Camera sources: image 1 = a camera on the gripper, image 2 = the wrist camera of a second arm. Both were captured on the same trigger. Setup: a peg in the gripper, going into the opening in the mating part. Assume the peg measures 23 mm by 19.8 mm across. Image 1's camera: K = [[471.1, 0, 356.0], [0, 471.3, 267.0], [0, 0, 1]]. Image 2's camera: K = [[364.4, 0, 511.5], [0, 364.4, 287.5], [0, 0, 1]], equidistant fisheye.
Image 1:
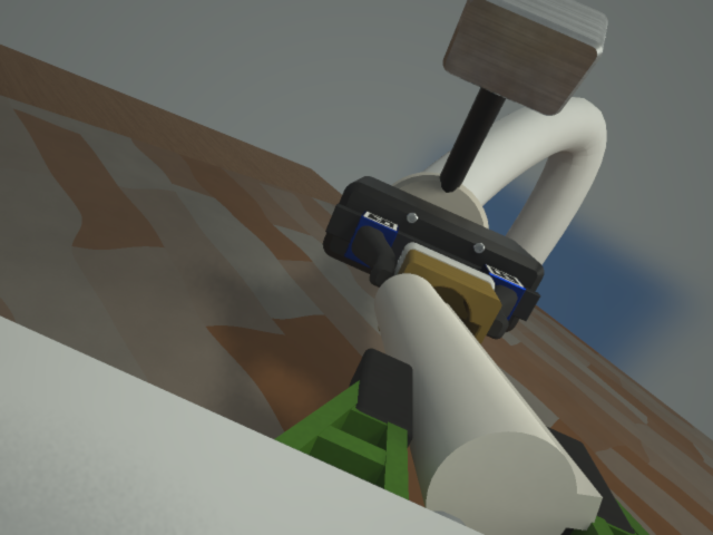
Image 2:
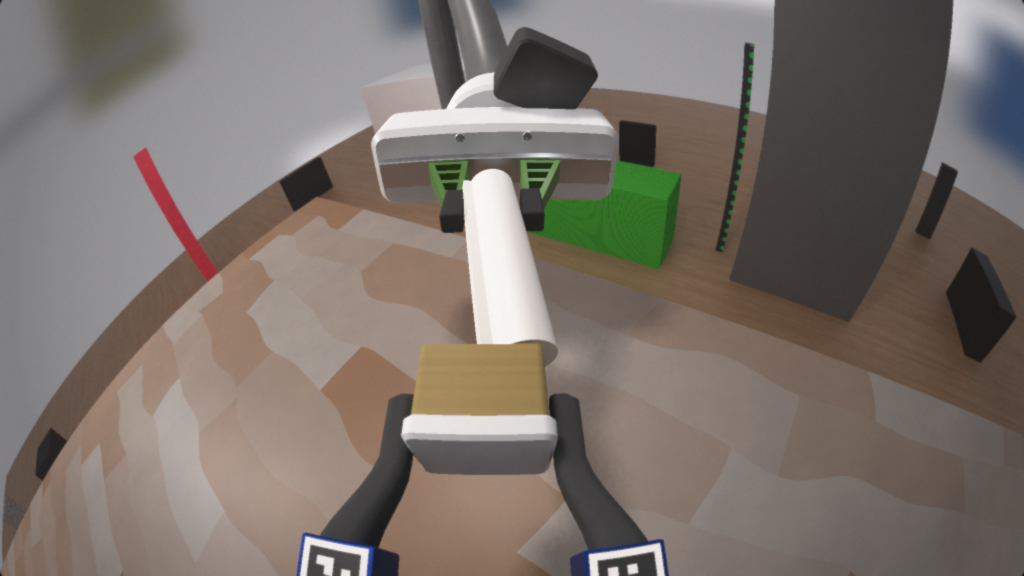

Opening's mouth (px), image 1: (438, 317)
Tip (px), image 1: (405, 304)
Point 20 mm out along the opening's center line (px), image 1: (442, 341)
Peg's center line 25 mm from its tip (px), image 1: (419, 332)
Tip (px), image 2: (524, 358)
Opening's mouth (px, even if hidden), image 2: (484, 371)
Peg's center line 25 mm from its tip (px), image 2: (512, 293)
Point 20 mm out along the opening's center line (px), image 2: (486, 318)
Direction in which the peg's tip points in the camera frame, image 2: [0.15, 0.75, -0.64]
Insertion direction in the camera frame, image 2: [0.02, 0.70, -0.72]
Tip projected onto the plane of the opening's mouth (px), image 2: (525, 369)
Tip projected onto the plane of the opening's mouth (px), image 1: (405, 300)
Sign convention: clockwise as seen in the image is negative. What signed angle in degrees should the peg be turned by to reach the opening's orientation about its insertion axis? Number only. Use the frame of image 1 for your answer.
-12
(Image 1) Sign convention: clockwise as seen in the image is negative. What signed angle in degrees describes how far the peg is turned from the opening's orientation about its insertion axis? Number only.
12
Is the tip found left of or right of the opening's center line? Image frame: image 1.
Left
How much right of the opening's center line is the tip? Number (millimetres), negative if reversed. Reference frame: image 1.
-10.1
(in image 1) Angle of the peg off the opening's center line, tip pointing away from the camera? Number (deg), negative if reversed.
1
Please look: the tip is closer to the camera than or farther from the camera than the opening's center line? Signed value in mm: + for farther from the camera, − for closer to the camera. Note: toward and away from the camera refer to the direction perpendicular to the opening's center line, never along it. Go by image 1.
-6.1
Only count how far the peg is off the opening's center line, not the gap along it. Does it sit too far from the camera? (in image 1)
No.
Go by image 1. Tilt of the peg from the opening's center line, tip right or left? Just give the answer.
Left
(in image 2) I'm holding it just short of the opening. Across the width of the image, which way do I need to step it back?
To the left.
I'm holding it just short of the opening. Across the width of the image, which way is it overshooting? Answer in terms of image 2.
To the right.
